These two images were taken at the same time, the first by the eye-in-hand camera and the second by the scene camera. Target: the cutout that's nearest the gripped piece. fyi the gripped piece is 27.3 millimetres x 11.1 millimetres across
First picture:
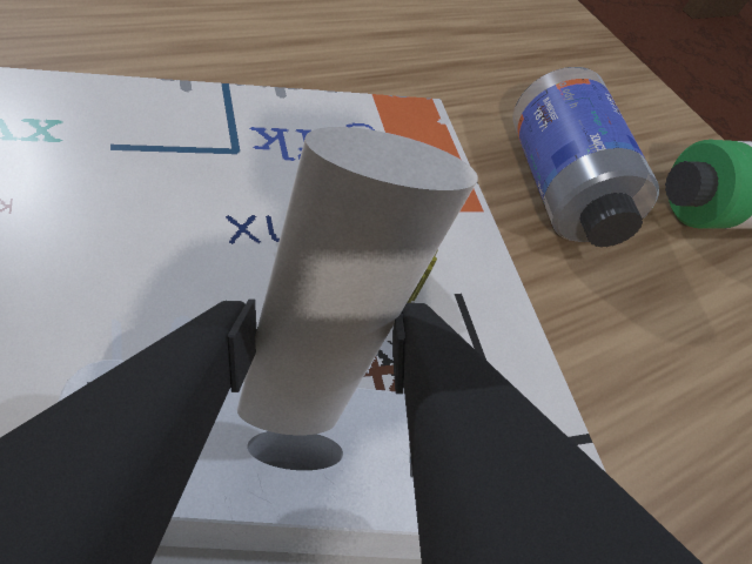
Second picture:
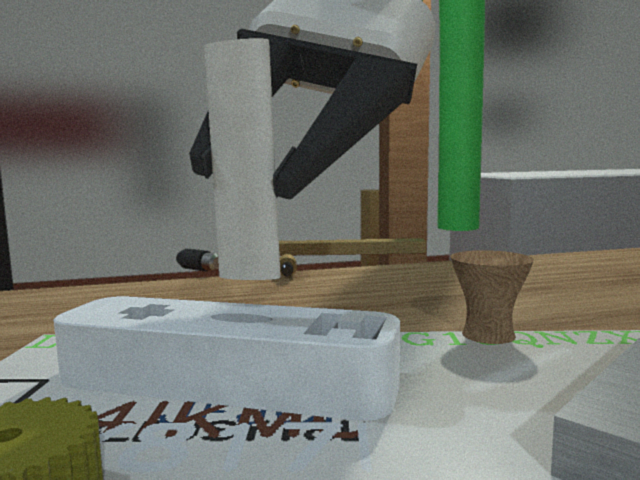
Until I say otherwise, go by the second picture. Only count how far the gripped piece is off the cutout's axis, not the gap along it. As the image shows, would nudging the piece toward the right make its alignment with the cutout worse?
Yes
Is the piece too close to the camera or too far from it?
Too close
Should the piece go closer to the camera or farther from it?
Farther
